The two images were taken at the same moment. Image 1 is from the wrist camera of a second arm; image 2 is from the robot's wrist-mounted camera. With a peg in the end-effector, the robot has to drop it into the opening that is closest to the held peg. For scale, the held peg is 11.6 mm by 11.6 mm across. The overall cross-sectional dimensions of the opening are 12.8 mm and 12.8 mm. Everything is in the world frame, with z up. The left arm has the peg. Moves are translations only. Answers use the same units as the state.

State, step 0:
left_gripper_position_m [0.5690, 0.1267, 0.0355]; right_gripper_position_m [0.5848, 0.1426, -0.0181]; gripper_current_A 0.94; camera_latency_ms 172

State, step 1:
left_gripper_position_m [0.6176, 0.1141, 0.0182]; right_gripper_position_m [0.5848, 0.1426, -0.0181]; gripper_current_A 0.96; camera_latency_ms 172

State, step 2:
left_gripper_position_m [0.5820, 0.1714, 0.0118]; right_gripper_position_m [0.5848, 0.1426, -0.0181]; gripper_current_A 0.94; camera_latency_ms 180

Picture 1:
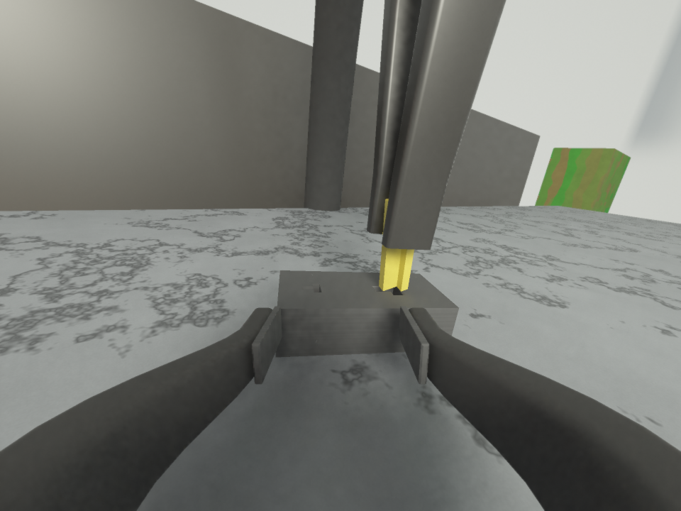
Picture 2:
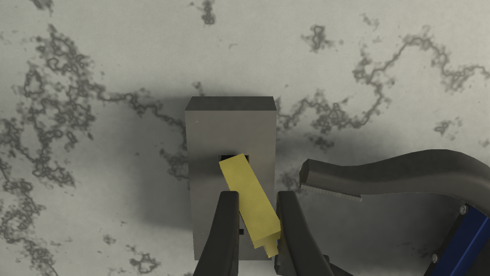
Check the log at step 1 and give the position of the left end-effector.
[0.6176, 0.1141, 0.0182]
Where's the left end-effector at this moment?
[0.5820, 0.1714, 0.0118]
